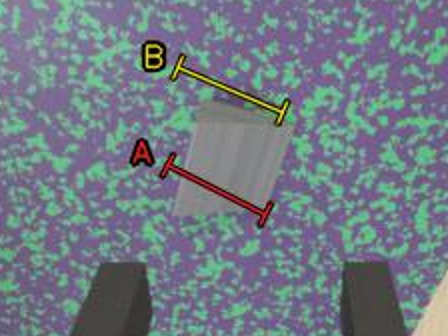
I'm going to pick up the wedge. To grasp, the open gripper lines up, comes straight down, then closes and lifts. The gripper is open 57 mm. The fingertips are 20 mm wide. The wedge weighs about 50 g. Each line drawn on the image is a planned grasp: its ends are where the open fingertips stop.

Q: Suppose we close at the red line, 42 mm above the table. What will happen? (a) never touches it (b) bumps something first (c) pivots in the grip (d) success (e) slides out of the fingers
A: a
